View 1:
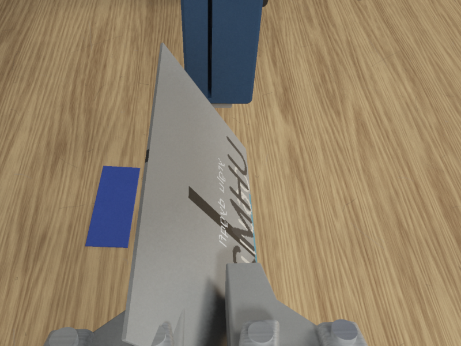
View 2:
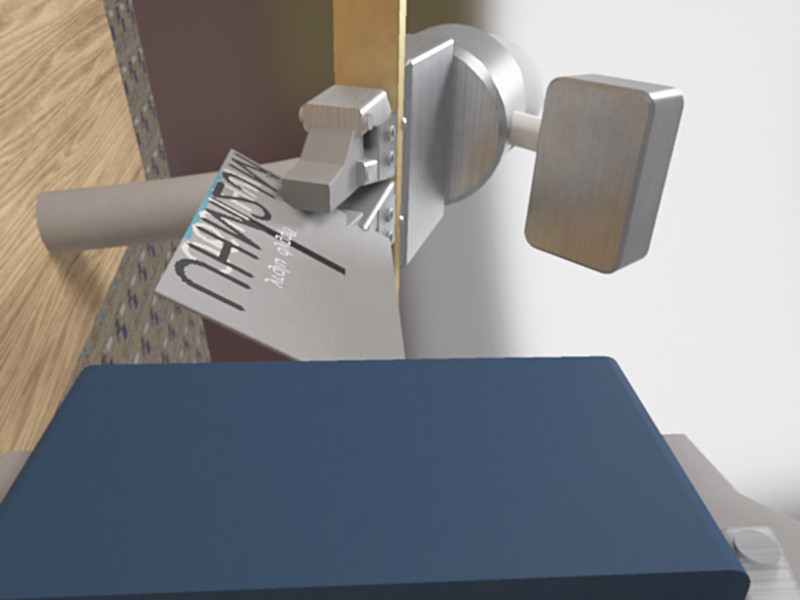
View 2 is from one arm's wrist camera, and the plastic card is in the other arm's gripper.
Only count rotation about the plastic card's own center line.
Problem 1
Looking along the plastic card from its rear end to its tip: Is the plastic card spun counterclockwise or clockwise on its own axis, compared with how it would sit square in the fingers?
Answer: Counterclockwise

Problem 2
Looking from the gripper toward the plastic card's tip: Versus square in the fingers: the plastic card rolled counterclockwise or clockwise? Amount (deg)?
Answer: Counterclockwise, 32°

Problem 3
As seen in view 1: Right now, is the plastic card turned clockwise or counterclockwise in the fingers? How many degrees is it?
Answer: Counterclockwise, 32°
